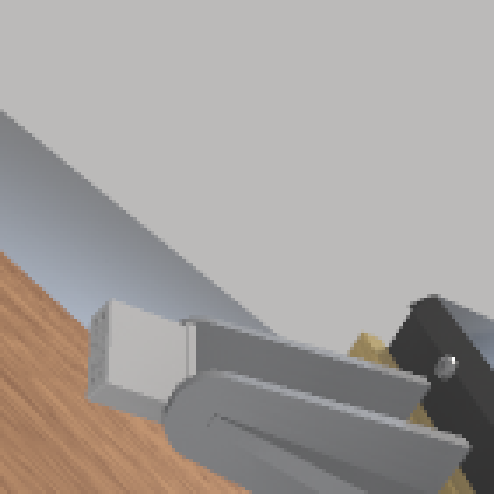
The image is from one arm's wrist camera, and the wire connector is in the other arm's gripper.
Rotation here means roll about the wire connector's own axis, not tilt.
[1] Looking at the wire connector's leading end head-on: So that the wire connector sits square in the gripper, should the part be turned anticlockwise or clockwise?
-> anticlockwise
